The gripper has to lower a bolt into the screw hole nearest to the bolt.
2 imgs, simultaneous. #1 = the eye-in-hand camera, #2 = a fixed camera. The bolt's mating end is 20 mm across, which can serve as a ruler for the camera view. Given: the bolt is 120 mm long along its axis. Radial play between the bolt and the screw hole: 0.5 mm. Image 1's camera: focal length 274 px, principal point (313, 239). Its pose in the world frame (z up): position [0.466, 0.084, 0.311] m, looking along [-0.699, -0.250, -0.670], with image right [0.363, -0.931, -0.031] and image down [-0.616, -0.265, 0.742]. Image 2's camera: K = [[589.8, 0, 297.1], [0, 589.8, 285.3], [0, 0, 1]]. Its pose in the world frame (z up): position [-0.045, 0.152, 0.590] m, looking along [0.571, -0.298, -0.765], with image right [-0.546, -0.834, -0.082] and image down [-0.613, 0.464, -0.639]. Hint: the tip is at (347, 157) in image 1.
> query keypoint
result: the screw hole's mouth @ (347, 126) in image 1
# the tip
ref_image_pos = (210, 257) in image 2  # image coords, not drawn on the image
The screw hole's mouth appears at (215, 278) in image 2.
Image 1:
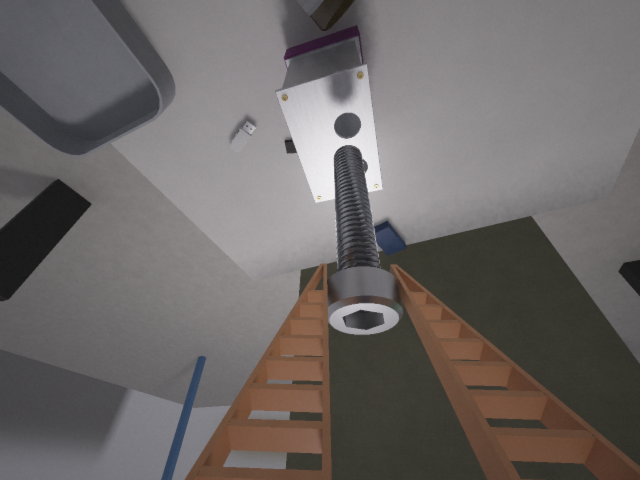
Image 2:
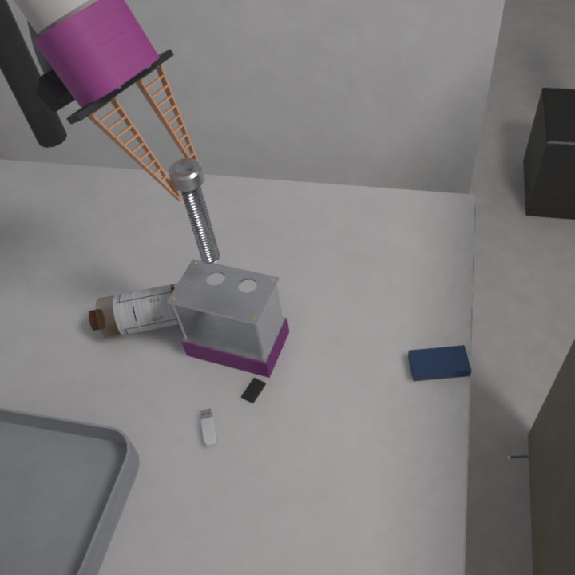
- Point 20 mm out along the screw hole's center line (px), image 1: (348, 139)
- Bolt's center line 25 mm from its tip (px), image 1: (349, 178)
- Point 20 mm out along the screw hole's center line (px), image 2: (211, 266)
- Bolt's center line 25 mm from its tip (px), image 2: (206, 241)
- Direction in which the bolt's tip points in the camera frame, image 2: [0.09, 0.64, 0.76]
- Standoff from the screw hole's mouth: 37 mm
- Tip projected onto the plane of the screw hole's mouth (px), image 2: (217, 280)
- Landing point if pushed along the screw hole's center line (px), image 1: (345, 131)

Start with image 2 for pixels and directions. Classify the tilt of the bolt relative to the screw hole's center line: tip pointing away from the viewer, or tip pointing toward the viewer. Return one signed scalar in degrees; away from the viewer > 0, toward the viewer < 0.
0

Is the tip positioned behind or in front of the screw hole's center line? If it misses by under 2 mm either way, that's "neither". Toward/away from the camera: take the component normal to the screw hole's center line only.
In front

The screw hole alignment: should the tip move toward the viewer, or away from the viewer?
Away
